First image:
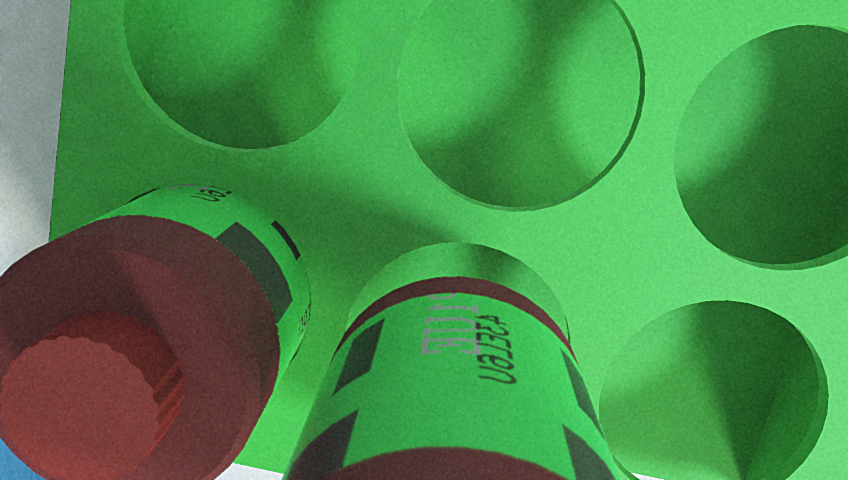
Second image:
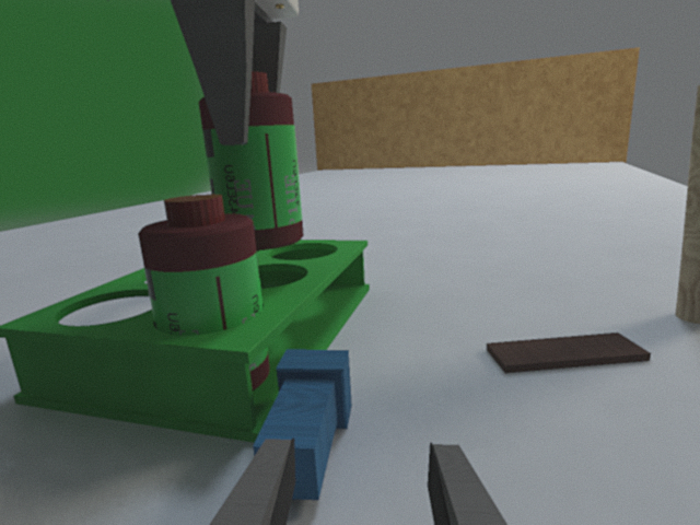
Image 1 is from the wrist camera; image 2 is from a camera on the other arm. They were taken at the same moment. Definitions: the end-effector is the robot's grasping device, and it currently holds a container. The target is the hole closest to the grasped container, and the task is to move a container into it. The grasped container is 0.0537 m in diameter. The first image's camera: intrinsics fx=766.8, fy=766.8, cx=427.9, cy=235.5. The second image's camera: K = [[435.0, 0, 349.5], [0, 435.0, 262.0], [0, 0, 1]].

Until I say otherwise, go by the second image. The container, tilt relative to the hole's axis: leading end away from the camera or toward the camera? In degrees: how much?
0°

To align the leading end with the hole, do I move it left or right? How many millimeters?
right, 0.2 mm

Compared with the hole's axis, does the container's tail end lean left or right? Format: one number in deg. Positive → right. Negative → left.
0
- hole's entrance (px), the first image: [456, 352]
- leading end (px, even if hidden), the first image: [454, 394]
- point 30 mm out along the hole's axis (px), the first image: [456, 409]
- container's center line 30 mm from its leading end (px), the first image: [452, 470]
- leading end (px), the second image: [262, 241]
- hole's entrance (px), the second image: [266, 275]
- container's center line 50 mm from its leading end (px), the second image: [253, 161]
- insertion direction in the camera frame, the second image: [0.05, 0.96, 0.27]
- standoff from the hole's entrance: 22.9 mm
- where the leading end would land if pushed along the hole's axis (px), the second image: [265, 275]
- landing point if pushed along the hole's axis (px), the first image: [454, 351]
